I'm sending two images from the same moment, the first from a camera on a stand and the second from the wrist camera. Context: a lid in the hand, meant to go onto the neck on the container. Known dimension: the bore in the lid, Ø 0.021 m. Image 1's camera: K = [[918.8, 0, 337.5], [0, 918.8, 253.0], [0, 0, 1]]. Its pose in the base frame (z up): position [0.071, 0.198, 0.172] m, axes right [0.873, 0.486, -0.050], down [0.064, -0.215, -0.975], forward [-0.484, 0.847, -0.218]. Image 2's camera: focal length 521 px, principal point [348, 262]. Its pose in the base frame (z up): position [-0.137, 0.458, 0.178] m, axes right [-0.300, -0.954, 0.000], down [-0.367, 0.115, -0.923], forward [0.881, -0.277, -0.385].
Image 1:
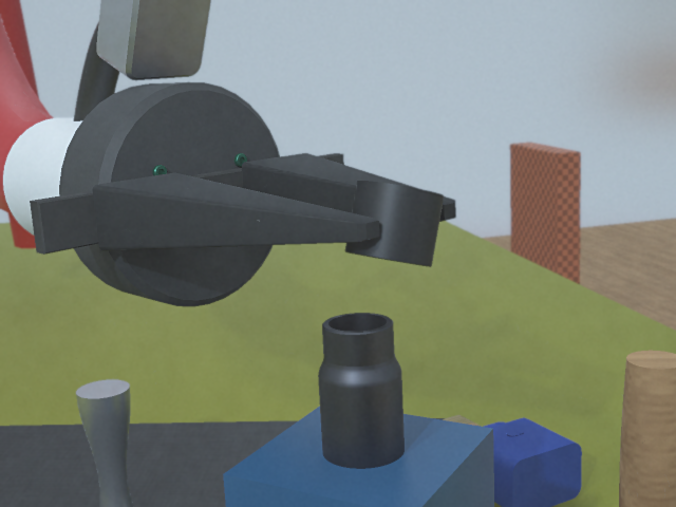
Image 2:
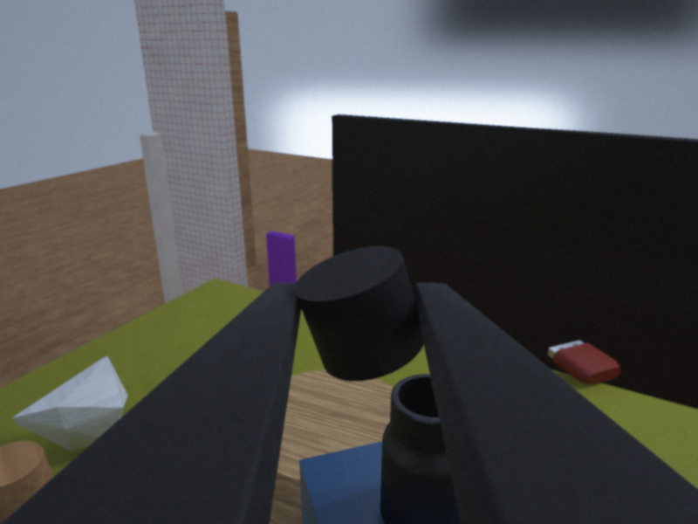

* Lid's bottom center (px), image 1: [388, 259]
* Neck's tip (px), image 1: [357, 322]
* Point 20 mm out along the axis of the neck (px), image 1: [354, 250]
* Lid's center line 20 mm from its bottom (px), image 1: [400, 188]
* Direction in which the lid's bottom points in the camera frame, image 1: [-0.17, 0.99, 0.01]
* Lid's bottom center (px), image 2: [373, 348]
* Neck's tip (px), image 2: [430, 396]
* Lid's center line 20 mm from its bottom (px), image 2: [348, 272]
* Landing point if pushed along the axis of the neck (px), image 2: [372, 399]
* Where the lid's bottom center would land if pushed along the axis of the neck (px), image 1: [390, 309]
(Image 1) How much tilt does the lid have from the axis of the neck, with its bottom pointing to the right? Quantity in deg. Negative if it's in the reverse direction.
-12
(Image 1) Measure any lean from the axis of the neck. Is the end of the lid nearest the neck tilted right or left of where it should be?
left
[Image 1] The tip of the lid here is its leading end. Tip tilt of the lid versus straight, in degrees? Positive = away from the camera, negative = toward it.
-12°
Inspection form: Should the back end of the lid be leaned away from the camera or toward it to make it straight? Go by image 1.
The back end should be leaned 12° toward the camera.
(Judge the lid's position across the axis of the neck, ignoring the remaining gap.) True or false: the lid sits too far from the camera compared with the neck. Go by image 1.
True
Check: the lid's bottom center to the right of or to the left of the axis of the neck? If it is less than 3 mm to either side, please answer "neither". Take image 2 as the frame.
Left
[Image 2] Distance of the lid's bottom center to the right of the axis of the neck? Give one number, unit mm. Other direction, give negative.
-13.9
